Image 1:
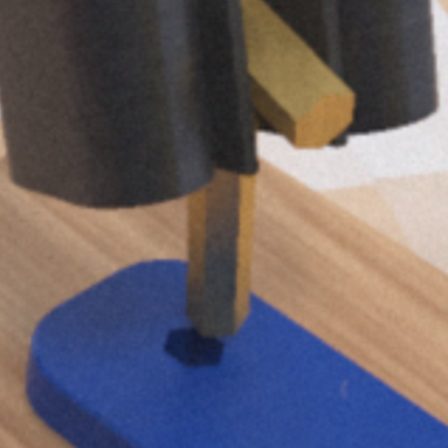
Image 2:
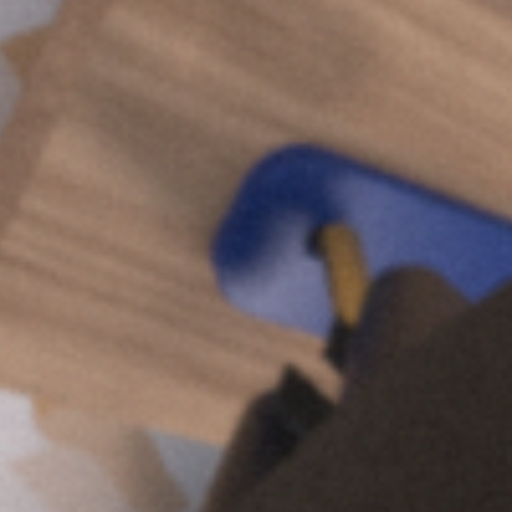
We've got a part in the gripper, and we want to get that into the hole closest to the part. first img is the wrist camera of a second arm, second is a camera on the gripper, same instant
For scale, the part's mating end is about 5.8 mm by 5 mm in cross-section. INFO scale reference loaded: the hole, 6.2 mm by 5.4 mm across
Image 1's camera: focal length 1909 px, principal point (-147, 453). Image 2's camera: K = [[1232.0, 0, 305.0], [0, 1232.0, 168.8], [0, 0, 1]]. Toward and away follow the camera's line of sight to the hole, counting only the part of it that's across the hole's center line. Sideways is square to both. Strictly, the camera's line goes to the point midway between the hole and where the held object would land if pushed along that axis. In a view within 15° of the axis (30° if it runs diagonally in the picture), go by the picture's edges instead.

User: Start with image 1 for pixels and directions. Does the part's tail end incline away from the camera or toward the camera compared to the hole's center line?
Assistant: toward
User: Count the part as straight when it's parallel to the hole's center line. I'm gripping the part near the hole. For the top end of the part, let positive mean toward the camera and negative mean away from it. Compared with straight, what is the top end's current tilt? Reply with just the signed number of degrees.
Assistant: 13
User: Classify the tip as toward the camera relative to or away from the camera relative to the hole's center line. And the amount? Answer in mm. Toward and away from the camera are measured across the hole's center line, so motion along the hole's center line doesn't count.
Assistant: 2 mm away
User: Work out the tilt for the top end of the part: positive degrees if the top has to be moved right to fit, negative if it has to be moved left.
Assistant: +8°
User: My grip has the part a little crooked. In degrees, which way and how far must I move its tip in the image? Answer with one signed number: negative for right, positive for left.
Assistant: 8°
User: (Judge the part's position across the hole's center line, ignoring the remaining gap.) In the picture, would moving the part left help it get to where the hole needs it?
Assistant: Yes
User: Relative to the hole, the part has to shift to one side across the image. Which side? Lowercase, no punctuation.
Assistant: left
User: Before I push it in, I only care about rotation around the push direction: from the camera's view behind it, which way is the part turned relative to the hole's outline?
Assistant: Clockwise
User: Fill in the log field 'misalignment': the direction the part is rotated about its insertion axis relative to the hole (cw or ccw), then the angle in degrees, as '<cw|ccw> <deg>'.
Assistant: cw 15
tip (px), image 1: (217, 317)
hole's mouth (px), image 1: (193, 347)
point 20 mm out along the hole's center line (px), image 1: (236, 176)
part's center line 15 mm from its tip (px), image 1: (220, 211)
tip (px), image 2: (338, 235)
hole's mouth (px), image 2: (323, 242)
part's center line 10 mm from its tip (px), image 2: (350, 289)
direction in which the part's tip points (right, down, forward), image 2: [-0.14, -0.64, 0.75]
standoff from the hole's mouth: 2 mm
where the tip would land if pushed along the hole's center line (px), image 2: (333, 227)
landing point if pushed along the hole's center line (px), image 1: (212, 336)
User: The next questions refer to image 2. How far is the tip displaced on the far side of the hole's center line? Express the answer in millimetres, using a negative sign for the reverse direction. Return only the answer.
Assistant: -1
